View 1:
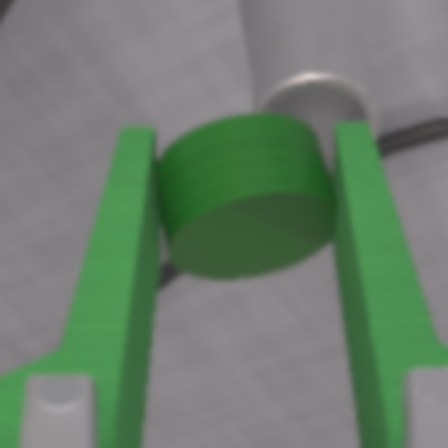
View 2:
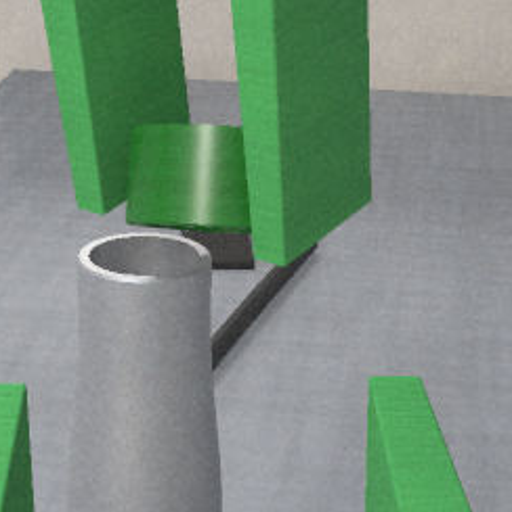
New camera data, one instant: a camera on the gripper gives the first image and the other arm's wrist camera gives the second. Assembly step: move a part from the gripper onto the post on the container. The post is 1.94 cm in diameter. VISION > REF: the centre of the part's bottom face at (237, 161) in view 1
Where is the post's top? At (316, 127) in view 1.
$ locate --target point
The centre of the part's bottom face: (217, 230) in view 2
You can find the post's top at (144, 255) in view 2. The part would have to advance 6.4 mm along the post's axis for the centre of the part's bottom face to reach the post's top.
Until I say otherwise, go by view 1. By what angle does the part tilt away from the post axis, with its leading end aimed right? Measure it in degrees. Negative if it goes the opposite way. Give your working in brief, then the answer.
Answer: Leading end at (237, 161)
10 mm back along its center line: (250, 219)
If it were straight, that would be at (237, 206)
The difference has a component of 12.1 px right
At about 7.03 px/mm, that's 12.1 / 7.03 = 1.7 mm
Its tail end leans asin(1.7 / 10) = 10° that way, so its leading end points left
Answer: -10
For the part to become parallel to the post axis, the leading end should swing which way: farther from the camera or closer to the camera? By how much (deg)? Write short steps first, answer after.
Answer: Leading end at (237, 161)
10 mm back along its center line: (250, 219)
If it were straight, that would be at (237, 206)
The difference has a component of 17.2 px farther from the camera
At about 5.21 px/mm, that's 17.2 / 5.21 = 3.3 mm
Its tail end leans asin(3.3 / 10) = 19° that way, so its leading end points closer to the camera
Answer: Farther, 19°
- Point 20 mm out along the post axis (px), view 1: (326, 215)
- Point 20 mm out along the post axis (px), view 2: (144, 120)
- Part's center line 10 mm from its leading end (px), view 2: (221, 158)
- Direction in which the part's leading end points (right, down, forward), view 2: [-0.06, 1.00, -0.02]
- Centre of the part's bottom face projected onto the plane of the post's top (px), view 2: (216, 273)
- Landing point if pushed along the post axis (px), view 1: (236, 135)
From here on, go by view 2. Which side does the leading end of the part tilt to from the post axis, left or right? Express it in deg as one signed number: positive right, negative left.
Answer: -3
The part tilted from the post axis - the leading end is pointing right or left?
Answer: Left
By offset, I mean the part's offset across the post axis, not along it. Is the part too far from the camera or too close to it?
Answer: Too close to the camera, by 6.8 mm.
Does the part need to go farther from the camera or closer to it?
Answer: Farther from the camera, by 6.8 mm.
